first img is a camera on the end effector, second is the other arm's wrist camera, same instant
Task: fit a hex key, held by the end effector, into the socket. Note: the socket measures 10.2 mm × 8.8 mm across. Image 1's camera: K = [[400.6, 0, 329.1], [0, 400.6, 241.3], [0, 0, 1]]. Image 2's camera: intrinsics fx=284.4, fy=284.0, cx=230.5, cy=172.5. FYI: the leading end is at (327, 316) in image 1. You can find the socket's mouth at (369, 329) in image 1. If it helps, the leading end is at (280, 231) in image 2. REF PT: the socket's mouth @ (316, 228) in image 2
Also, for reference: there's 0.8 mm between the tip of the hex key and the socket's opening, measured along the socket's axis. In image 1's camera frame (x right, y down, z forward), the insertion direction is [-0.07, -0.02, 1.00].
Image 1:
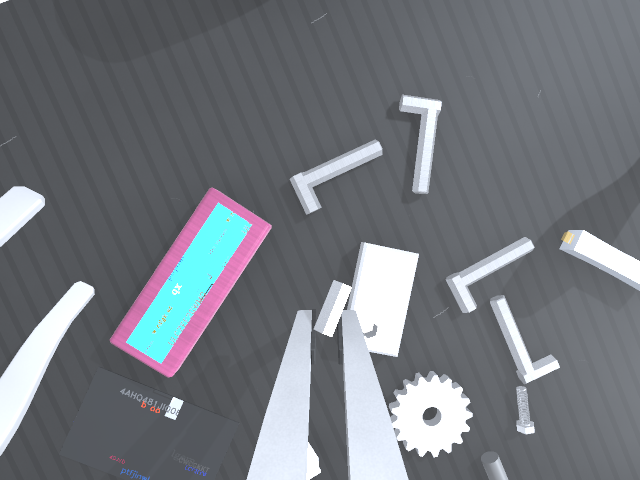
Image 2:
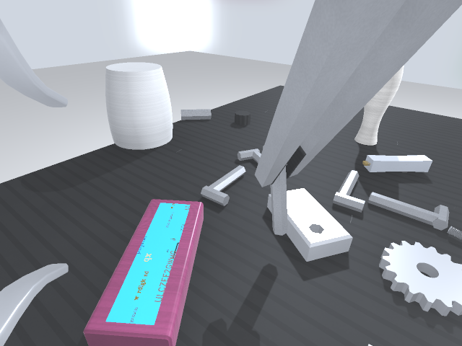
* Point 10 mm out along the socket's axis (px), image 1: (372, 334)
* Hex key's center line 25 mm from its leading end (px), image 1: (327, 318)
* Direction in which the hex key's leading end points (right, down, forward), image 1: [-0.01, 0.14, 0.99]
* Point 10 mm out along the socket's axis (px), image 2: (319, 216)
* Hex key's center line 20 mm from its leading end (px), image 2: (279, 204)
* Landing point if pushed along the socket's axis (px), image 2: (280, 232)
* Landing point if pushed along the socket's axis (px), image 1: (326, 315)
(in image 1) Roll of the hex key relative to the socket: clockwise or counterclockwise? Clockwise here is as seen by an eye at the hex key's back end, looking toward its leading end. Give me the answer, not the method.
Clockwise
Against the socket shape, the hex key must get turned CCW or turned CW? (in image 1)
CCW
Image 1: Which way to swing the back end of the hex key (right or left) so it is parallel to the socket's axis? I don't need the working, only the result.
Right
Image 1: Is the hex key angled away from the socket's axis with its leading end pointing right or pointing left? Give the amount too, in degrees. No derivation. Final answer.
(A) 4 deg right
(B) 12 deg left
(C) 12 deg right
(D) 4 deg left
A
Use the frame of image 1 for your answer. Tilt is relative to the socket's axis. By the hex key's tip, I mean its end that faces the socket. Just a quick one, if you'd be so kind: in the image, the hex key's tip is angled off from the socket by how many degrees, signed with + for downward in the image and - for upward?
+9°
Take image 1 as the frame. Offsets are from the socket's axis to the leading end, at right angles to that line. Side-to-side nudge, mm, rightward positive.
23.7 mm
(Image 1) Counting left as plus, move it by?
-23.7 mm
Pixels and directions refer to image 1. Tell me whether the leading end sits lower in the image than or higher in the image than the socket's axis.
Higher
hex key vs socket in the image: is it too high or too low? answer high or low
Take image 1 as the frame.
high
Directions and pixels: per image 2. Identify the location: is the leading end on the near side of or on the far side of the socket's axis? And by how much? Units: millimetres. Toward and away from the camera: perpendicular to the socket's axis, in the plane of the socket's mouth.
12.4 mm to the near side
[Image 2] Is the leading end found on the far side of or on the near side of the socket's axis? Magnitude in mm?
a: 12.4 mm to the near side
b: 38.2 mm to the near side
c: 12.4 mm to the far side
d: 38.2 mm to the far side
a
